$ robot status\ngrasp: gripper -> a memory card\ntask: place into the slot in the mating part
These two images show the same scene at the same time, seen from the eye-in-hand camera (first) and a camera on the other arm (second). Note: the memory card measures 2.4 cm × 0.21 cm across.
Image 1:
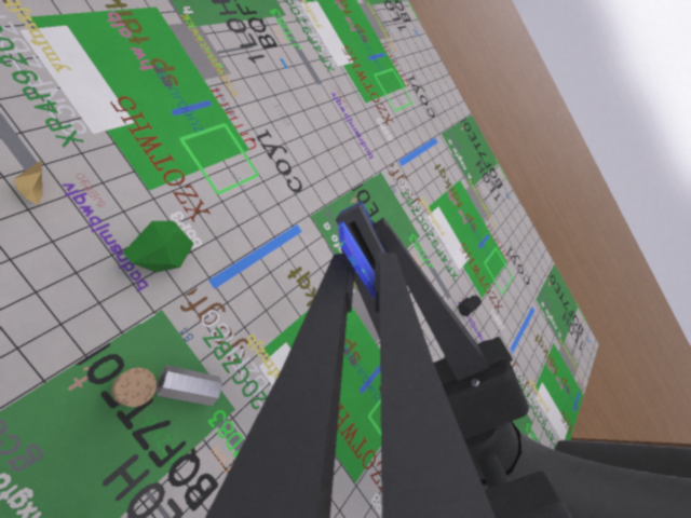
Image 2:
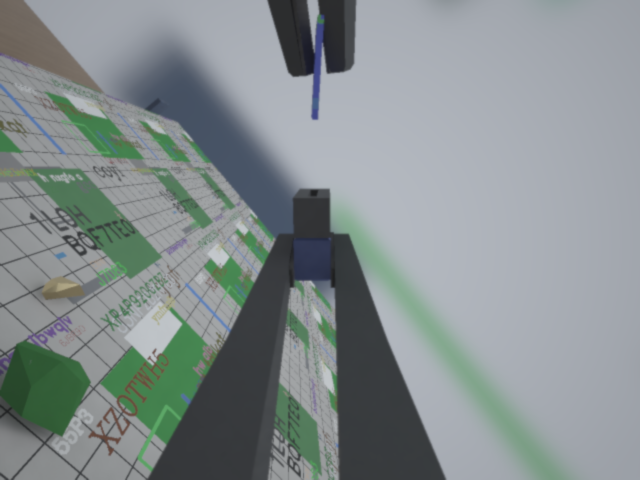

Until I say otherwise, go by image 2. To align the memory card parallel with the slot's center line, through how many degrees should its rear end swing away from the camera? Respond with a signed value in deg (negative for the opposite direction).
6
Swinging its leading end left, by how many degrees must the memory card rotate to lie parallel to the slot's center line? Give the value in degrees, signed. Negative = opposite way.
-4
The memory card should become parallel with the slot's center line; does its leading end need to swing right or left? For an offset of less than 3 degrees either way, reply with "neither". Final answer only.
right
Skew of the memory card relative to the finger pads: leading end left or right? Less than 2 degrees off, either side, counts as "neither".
left
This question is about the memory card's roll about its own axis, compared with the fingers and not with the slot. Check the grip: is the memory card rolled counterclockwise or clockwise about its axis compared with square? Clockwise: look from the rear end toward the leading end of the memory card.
counterclockwise
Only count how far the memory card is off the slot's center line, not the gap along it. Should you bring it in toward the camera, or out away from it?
In toward the camera
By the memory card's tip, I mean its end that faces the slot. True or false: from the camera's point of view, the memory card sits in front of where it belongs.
False
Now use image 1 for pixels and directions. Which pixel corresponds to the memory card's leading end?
(355, 247)
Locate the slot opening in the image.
(363, 245)
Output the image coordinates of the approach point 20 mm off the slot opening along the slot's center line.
(362, 255)
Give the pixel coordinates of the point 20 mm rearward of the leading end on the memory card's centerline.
(359, 262)
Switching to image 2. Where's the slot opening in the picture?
(313, 192)
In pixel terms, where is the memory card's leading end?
(314, 118)
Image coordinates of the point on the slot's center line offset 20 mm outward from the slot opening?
(313, 137)
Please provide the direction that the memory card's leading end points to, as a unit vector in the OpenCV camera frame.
[-0.07, 0.94, 0.34]
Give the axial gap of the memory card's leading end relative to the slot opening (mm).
27.1
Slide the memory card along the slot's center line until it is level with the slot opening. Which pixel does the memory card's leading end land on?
(314, 191)
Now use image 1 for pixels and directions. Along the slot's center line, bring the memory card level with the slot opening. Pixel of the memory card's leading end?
(359, 235)
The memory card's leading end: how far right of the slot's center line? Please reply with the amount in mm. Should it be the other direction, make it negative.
-2.3
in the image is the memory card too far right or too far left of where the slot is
too far left
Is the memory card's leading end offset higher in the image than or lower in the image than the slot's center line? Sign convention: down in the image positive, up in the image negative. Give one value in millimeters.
-5.2
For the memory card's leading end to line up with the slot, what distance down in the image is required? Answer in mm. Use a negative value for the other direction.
5.2
